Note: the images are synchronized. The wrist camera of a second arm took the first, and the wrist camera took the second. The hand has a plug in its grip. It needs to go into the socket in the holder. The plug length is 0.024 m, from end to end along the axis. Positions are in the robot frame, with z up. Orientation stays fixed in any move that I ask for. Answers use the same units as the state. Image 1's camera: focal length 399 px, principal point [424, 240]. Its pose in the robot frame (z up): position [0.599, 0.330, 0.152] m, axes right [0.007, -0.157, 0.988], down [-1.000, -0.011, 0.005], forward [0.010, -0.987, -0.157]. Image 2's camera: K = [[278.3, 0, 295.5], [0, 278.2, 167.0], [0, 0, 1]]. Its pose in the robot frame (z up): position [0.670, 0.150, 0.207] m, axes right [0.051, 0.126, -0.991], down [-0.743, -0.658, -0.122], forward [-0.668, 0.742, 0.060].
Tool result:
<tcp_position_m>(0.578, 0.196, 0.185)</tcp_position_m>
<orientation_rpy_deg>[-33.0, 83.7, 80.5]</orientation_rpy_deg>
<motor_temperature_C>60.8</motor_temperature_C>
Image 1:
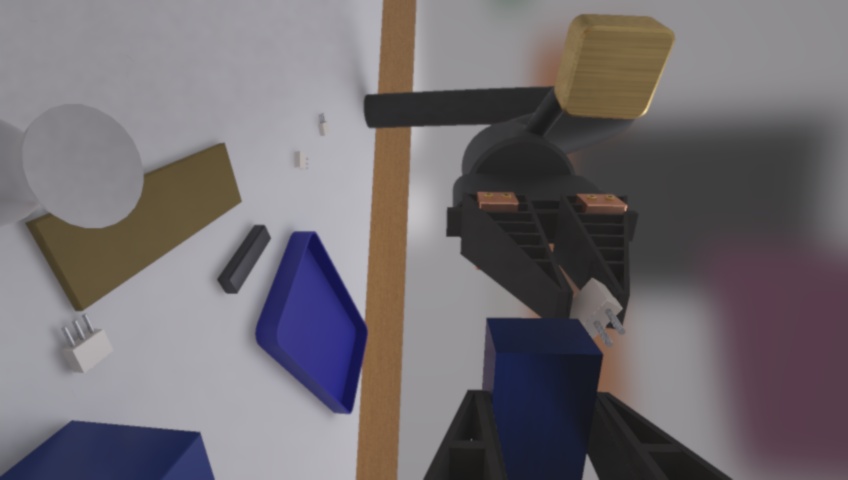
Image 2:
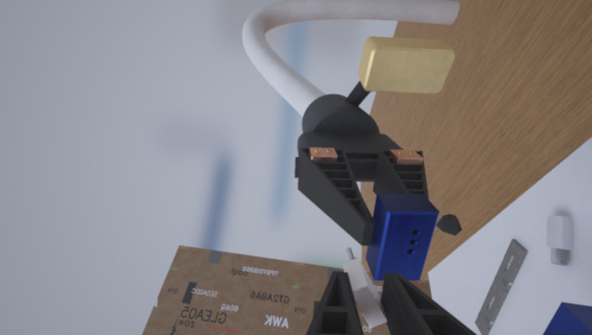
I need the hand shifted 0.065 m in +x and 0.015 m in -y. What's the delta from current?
(0.065, -0.015, 0.000)

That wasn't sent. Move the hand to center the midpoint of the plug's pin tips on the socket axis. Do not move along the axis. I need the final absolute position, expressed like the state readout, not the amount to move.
(0.578, 0.200, 0.157)
